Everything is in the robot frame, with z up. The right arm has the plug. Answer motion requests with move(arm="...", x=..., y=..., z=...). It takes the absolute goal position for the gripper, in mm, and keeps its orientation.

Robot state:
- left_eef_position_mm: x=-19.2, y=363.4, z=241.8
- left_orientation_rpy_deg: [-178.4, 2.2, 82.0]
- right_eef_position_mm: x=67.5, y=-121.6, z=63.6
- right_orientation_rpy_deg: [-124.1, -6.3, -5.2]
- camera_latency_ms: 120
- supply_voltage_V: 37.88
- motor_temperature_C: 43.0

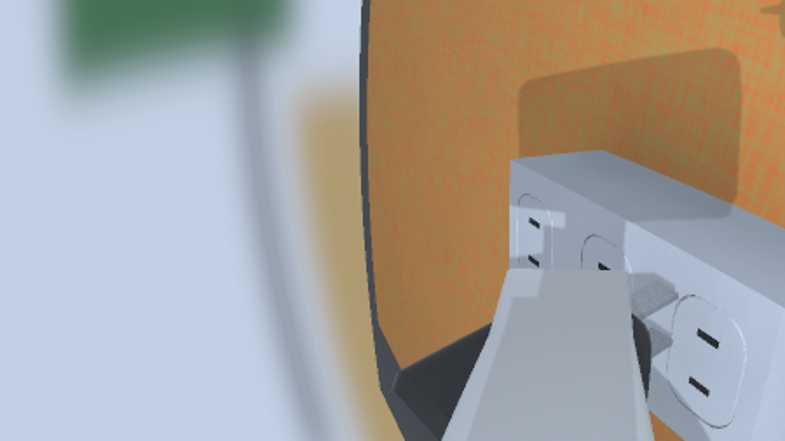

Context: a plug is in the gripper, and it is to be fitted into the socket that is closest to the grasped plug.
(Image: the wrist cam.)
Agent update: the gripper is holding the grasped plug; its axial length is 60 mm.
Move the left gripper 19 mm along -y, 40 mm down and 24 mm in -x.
move(arm="left", x=-43.2, y=344.4, z=201.8)
